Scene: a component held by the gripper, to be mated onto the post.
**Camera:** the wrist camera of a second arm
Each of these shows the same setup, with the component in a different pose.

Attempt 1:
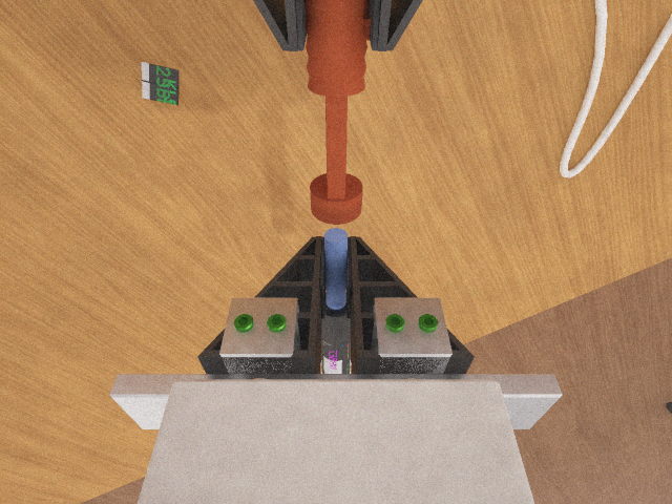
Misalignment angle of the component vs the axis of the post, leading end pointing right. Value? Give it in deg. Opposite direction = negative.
0
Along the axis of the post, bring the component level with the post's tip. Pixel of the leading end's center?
(336, 235)
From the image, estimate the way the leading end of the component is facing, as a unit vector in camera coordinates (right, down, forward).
[0.00, 0.73, 0.68]

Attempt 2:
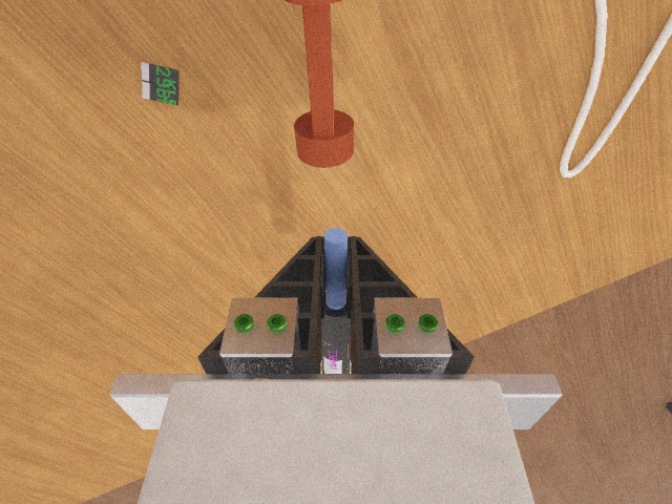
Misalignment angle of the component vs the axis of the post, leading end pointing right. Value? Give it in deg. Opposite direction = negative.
2
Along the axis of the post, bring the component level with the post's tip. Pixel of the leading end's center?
(327, 234)
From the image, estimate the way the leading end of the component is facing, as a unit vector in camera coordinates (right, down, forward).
[0.03, 0.68, 0.74]

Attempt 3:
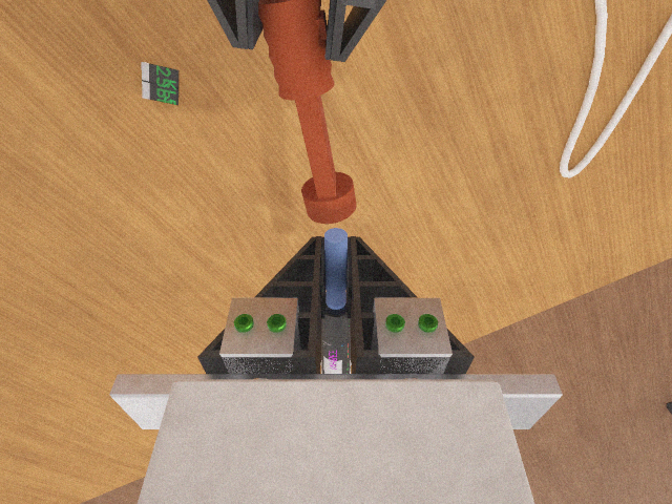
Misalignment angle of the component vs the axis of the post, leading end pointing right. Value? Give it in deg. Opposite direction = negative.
9
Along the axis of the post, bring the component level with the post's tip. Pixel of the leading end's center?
(332, 233)
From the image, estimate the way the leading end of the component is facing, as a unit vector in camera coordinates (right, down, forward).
[0.16, 0.72, 0.67]

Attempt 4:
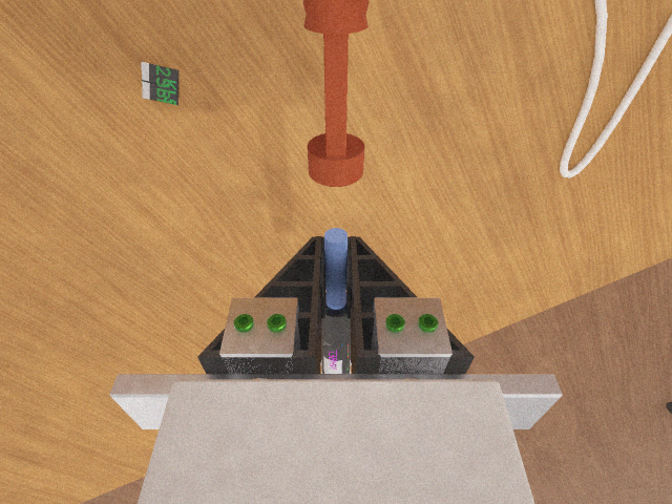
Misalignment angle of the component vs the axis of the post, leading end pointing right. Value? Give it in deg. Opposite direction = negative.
0
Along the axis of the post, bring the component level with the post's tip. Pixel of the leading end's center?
(335, 235)
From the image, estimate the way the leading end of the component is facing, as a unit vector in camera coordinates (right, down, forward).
[0.00, 0.73, 0.68]

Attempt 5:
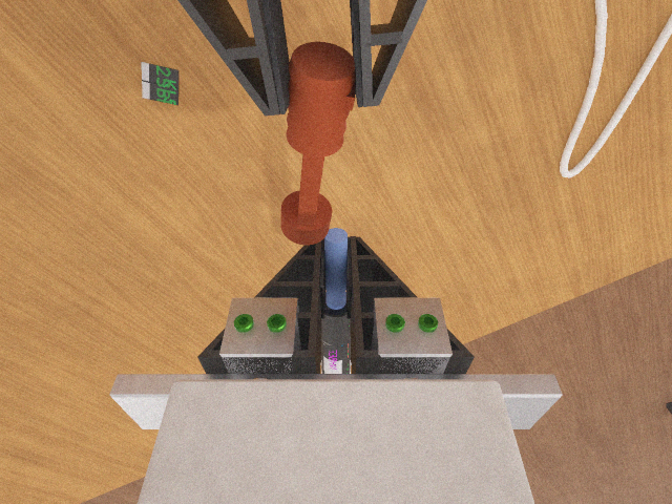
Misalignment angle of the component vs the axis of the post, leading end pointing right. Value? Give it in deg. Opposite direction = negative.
-7
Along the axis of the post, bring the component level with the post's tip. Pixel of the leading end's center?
(305, 232)
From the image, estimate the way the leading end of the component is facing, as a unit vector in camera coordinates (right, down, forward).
[-0.13, 0.52, 0.84]

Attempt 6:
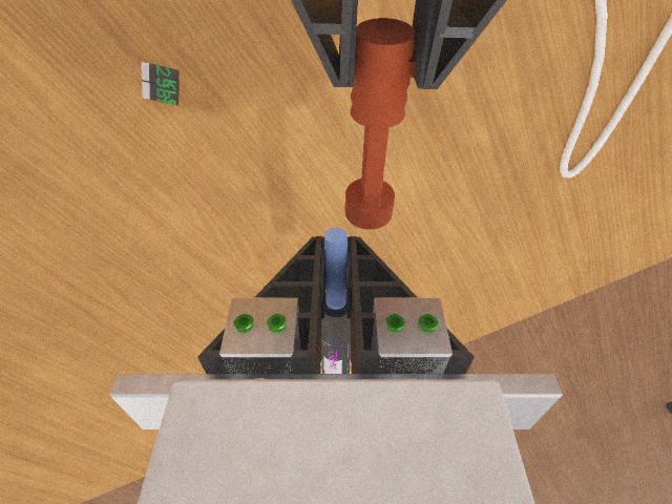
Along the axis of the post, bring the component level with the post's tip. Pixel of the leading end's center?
(367, 221)
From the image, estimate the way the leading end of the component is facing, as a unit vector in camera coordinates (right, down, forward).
[0.00, 0.61, 0.79]

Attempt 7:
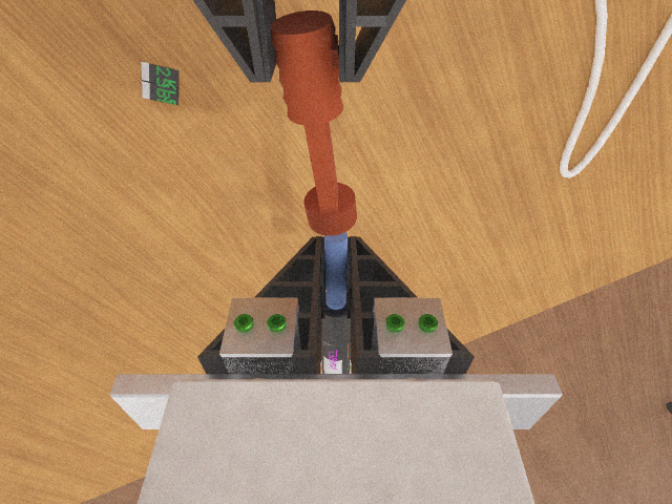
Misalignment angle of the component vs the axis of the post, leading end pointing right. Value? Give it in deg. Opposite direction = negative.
6
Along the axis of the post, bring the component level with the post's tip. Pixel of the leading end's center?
(332, 233)
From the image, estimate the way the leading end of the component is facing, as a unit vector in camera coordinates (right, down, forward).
[0.11, 0.65, 0.75]

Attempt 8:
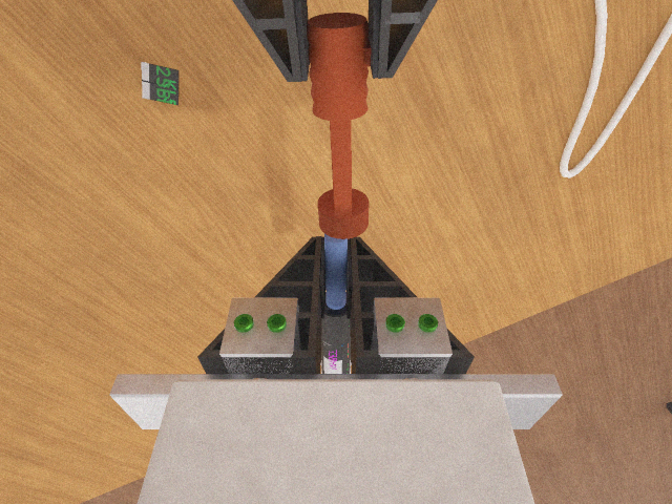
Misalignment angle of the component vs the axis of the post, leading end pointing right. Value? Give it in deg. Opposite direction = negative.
2
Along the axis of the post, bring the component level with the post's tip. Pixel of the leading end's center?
(343, 235)
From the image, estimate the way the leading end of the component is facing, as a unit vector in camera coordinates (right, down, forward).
[0.04, 0.72, 0.69]
